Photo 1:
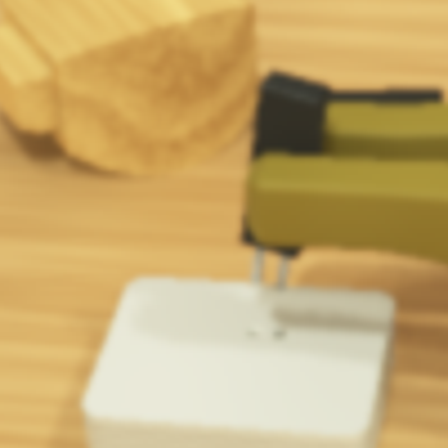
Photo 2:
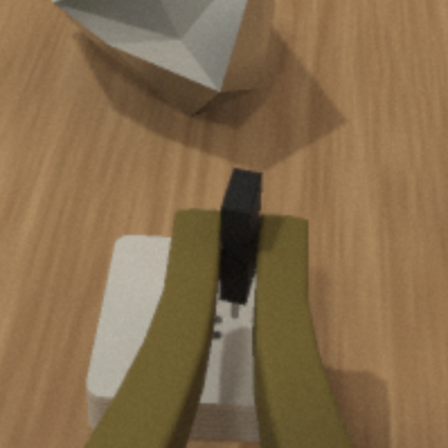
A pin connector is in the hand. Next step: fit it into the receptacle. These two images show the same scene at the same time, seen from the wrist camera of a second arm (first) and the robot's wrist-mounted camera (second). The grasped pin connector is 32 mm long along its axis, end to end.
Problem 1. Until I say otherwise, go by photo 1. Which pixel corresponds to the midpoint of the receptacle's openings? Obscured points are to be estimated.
(266, 332)

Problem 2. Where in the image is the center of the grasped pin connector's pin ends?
(268, 285)

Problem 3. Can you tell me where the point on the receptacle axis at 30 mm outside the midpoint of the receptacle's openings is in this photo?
(255, 139)

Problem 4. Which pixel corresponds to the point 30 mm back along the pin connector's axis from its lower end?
(293, 95)

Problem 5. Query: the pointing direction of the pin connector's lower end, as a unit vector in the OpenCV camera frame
[-0.10, 0.73, 0.68]

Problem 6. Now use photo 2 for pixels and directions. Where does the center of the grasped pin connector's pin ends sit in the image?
(237, 306)

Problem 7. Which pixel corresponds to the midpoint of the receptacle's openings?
(217, 327)

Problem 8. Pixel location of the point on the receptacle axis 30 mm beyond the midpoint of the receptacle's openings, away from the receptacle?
(225, 199)

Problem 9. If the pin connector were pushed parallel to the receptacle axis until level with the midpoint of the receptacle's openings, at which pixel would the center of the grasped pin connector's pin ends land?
(235, 327)

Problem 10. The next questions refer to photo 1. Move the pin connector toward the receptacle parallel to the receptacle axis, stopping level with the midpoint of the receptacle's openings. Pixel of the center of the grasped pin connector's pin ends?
(270, 318)

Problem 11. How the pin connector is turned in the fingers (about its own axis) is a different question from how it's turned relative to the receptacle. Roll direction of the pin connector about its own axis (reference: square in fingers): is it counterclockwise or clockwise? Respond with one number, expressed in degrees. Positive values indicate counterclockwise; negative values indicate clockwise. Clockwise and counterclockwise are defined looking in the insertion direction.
-10

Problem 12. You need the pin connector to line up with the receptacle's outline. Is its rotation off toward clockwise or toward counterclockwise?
It's off toward clockwise.

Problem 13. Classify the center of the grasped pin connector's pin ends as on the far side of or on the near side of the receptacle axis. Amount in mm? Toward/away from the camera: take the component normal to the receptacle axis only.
Far side, 3 mm

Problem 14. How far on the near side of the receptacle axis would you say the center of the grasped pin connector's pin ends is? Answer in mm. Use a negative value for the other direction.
-3

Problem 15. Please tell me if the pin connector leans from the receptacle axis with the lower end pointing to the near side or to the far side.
Far side

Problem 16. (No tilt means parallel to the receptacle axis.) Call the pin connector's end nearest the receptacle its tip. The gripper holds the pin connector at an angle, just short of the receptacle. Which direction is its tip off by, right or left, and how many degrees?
Left, 8 degrees

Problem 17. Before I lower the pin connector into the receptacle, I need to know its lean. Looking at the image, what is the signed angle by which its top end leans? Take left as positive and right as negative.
-8°

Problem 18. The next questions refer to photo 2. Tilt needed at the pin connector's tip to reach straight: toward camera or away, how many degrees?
Toward, 9°
